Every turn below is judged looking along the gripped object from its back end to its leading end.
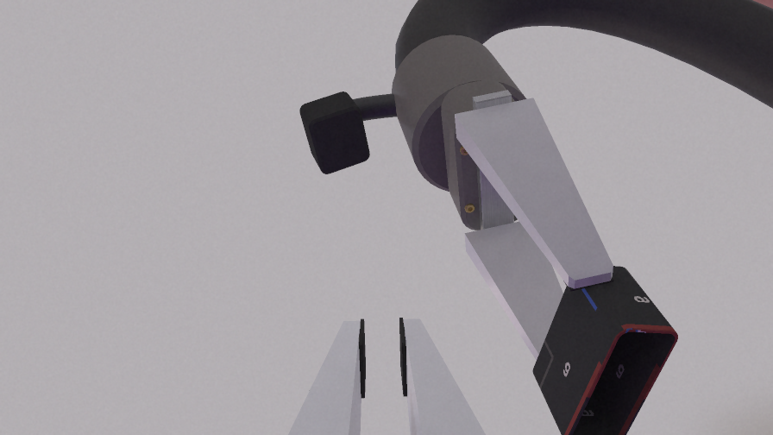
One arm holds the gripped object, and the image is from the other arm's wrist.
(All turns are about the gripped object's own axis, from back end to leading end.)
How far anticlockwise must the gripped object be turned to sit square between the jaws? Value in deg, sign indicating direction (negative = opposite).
-19
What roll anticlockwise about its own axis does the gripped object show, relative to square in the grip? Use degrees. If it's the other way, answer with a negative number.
19
